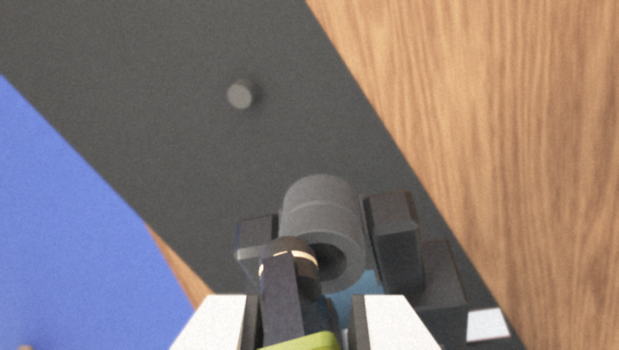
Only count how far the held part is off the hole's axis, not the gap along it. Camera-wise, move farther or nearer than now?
Farther

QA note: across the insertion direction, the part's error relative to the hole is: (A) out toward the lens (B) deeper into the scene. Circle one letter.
A

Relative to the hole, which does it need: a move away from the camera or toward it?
away

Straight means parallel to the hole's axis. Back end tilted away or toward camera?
away

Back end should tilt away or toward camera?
toward

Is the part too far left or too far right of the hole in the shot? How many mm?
Left, 8 mm

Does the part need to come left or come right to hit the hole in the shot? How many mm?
Right, 8 mm

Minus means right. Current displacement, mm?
8 mm

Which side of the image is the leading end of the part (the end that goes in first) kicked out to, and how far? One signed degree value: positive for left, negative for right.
11.6°
